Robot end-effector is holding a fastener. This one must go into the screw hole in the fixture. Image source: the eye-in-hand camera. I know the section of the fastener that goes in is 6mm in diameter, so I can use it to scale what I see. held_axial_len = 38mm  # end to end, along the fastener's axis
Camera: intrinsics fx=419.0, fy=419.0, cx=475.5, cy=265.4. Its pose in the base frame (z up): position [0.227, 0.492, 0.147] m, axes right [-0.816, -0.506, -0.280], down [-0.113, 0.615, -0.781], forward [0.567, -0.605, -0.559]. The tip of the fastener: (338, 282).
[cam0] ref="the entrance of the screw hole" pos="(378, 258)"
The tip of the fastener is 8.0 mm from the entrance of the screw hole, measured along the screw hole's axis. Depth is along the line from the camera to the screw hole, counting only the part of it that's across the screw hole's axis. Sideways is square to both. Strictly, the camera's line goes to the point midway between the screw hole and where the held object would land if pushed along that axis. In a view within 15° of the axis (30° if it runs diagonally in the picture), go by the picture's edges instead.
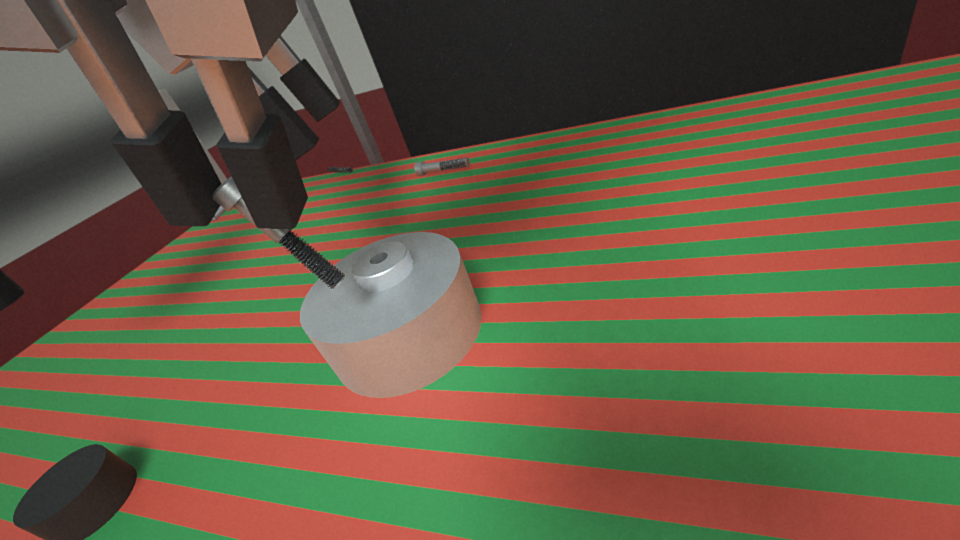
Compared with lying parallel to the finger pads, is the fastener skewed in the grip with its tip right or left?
right
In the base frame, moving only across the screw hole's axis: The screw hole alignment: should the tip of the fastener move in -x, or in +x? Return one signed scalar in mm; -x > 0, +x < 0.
-7.4
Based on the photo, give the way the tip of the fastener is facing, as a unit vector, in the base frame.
[-0.40, -0.13, -0.91]
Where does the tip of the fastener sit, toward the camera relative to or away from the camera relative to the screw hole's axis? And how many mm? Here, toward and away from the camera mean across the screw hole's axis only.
toward, 16.8 mm
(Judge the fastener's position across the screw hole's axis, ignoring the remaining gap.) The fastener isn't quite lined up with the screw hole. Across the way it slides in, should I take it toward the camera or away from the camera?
away
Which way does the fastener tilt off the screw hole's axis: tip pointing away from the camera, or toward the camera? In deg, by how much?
toward, 16.9°
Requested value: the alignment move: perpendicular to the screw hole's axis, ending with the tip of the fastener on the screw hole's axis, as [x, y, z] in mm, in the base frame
[7.4, -20.7, 0.0]
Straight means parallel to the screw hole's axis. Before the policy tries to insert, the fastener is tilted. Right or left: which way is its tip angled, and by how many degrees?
Right, 18.3 degrees
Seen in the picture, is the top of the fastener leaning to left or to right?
left
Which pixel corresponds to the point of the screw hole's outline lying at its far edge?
(376, 254)
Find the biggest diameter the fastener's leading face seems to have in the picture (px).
20 px
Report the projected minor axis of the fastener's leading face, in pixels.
3 px
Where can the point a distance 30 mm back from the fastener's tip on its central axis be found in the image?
(250, 207)
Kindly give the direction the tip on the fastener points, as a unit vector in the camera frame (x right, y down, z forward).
[0.64, 0.67, 0.36]
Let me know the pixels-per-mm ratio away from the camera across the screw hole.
1.4
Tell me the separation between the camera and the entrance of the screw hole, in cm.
14.6 cm
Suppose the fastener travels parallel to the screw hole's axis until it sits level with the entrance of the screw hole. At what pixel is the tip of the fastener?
(350, 302)
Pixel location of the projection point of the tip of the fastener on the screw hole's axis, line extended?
(368, 239)
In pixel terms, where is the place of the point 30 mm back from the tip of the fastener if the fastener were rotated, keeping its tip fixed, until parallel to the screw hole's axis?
(282, 190)
